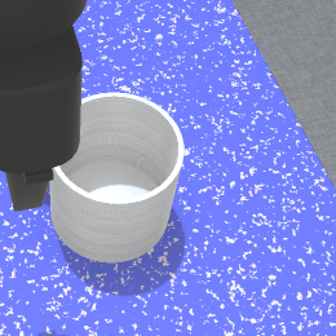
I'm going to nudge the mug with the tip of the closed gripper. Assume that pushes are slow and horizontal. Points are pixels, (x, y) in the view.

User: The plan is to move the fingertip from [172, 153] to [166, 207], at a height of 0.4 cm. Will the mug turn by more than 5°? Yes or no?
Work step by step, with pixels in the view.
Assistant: In the view, it goes mostly down.
The center of mass is at [104, 181]. Projected to the push's height, it's at [102, 203].
The push's line passes right of the center of mass.
Pushing down, right of the center of mass, turns it clockwise.
Answer: Yes
